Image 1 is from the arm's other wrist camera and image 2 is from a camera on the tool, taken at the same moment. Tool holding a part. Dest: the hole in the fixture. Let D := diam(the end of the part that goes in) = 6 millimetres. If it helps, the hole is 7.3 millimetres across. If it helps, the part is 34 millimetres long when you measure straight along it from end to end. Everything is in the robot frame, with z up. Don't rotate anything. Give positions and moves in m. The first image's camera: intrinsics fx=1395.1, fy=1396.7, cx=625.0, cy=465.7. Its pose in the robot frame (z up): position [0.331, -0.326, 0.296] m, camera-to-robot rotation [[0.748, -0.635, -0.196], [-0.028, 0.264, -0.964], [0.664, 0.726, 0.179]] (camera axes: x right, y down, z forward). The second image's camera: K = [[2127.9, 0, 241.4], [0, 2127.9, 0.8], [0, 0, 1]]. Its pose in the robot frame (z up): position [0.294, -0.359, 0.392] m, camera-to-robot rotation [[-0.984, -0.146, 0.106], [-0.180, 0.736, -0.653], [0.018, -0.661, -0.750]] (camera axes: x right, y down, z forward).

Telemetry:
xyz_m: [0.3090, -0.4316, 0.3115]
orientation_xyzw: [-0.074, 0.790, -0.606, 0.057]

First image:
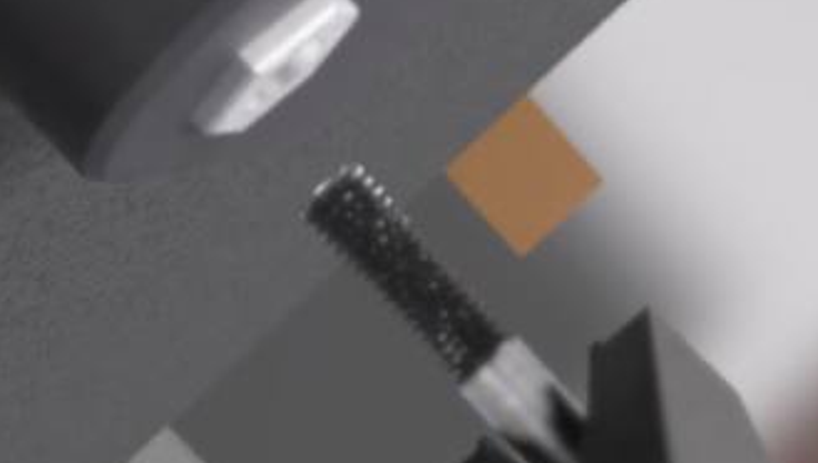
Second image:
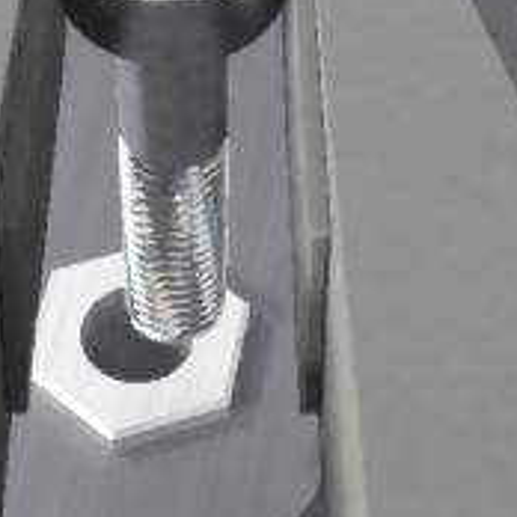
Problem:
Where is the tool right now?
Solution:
[0.3090, -0.4316, 0.3115]
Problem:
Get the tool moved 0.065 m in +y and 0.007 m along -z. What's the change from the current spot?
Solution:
[0.0000, 0.0650, -0.0070]
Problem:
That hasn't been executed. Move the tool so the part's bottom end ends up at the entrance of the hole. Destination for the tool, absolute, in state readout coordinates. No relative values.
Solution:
[0.3120, -0.4340, 0.3036]
